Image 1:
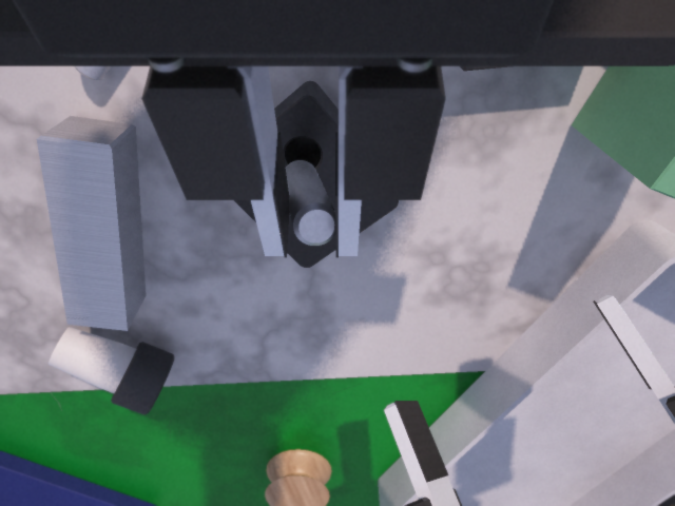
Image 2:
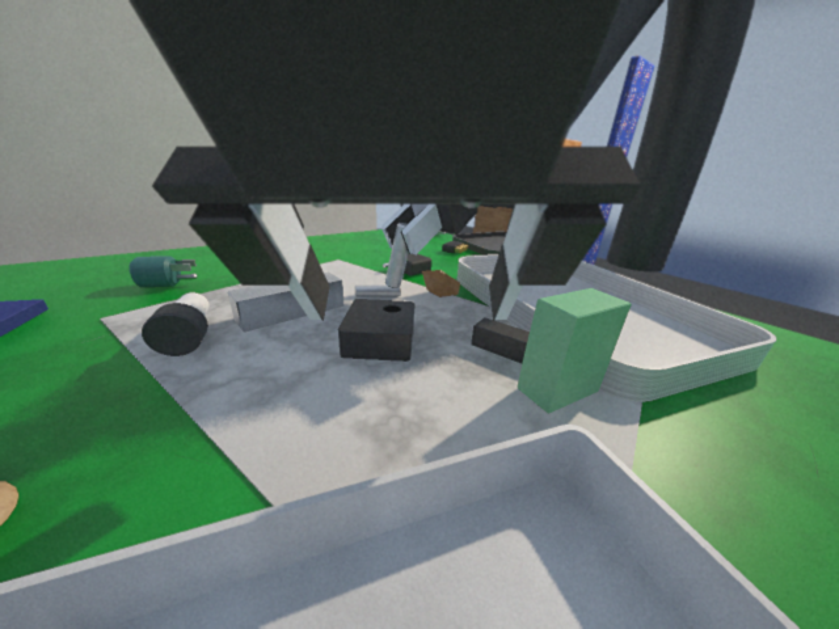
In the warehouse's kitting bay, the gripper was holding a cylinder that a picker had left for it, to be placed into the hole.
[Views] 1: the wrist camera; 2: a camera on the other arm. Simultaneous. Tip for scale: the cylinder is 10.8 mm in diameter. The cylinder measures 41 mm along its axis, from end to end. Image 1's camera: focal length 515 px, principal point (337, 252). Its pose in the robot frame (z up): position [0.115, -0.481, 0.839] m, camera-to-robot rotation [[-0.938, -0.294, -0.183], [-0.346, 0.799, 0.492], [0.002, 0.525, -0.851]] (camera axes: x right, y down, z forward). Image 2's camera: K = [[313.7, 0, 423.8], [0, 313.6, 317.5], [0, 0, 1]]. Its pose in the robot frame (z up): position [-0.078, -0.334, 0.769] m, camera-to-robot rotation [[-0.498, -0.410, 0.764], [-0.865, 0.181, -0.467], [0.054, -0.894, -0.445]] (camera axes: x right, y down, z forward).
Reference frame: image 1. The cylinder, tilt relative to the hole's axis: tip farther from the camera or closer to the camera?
Farther
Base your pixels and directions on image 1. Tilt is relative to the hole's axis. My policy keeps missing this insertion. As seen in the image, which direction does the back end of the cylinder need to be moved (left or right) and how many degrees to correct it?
Left, 8 degrees
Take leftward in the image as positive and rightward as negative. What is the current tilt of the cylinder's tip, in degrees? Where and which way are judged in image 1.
8°
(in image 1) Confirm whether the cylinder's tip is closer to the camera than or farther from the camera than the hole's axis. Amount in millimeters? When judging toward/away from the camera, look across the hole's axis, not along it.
0.2 mm farther
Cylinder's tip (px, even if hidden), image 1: (299, 176)
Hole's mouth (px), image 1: (302, 155)
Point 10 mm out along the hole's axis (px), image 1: (300, 167)
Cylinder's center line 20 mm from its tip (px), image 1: (306, 197)
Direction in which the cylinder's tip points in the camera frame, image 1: [-0.16, -0.41, 0.90]
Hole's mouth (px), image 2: (392, 308)
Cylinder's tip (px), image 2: (392, 285)
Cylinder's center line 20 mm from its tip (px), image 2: (398, 257)
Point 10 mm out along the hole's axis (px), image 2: (392, 295)
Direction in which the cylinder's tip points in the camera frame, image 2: [-0.25, 0.86, 0.44]
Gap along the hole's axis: 17.1 mm
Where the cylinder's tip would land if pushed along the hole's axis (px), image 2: (392, 308)
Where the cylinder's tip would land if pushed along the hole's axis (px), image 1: (302, 156)
